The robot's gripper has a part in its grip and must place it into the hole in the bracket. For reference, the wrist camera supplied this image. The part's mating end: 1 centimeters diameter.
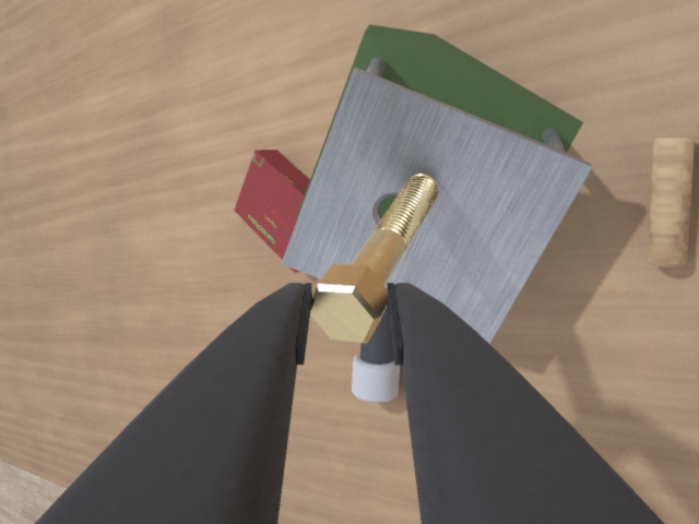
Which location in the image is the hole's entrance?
(394, 213)
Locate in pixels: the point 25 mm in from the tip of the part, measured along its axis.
(395, 231)
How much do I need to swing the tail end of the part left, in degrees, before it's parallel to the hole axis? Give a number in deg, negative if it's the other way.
-13
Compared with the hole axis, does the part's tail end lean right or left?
Left
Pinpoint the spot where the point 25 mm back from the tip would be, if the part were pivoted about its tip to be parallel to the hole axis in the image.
(418, 224)
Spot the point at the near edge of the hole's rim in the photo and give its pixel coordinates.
(396, 197)
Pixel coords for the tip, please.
(423, 188)
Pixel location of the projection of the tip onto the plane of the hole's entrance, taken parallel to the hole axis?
(423, 186)
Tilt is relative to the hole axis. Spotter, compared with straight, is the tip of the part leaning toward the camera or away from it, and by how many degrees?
Toward the camera, 8°
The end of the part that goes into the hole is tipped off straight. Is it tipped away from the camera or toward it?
toward
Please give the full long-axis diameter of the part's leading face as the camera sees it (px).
33
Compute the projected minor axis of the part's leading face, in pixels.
28
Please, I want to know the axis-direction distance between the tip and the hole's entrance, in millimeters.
1.3
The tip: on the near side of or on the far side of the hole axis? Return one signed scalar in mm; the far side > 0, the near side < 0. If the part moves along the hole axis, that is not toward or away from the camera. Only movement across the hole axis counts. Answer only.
-9.8
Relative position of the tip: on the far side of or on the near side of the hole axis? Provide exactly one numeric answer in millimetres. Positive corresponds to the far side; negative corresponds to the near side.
-9.8
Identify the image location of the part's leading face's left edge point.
(407, 184)
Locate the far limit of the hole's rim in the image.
(392, 228)
